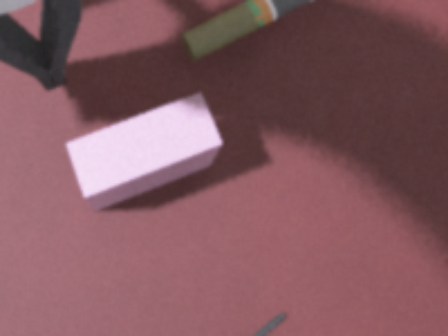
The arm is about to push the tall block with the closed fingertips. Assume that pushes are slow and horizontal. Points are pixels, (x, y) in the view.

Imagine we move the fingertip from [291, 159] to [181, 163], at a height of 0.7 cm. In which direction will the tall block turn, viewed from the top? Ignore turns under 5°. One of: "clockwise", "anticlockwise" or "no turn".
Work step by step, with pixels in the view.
In the view, it goes mostly left.
The center of mass is at [144, 155]. Projected to the push's height, it's at [144, 163].
The push's line passes through the center of mass.
Pushing left, through the center of mass, slides it with almost no turn.
Answer: no turn
